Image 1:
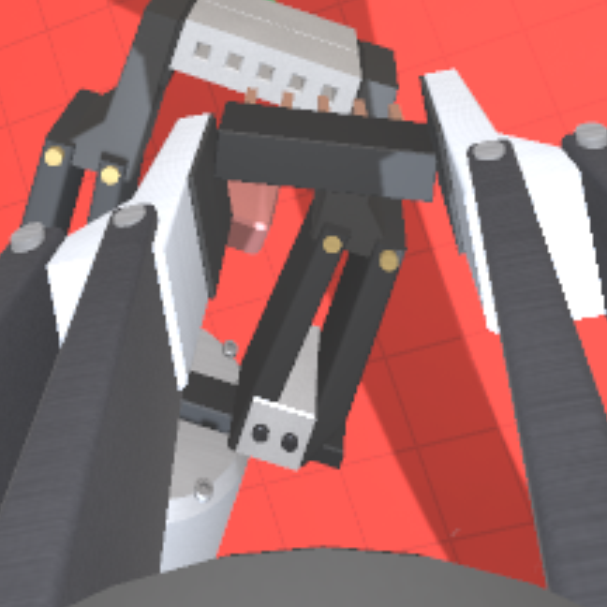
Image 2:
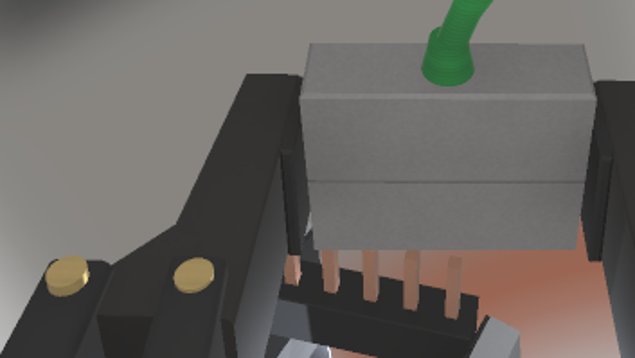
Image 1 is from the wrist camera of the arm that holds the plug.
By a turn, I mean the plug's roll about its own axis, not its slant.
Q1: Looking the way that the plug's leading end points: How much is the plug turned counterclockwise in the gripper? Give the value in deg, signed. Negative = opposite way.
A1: -17
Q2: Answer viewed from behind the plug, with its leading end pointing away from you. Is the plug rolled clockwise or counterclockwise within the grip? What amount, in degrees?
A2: 17° clockwise
